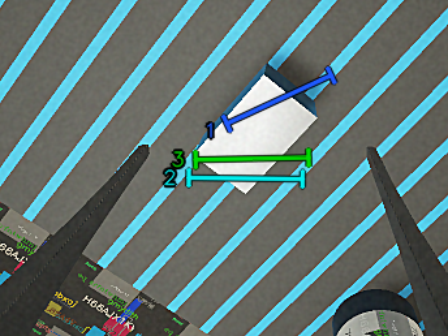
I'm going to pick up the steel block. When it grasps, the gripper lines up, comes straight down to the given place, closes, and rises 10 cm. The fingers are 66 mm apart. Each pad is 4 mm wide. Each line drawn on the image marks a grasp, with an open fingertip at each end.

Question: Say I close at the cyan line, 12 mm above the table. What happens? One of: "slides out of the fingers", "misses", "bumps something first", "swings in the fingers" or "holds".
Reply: slides out of the fingers
